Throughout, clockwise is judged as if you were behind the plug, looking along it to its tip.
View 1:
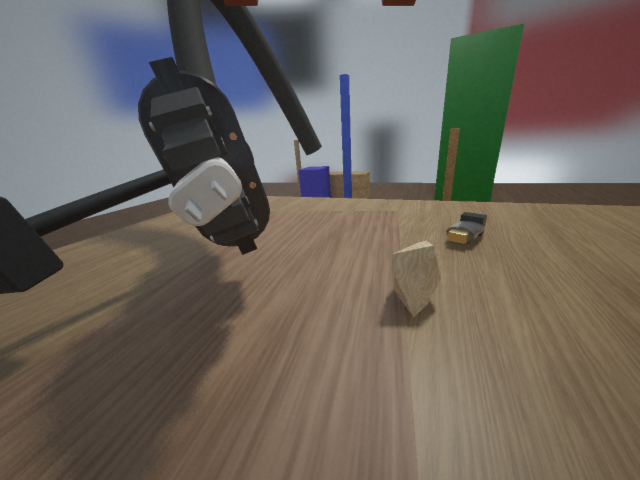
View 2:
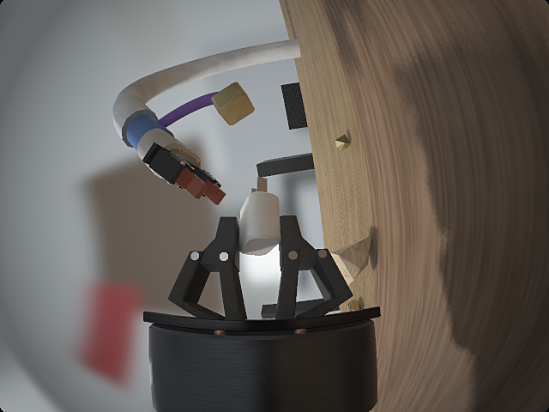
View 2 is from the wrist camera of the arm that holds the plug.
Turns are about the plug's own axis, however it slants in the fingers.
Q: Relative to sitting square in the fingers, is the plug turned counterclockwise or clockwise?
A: clockwise
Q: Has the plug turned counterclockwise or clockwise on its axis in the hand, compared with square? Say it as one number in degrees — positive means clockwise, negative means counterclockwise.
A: 19.3
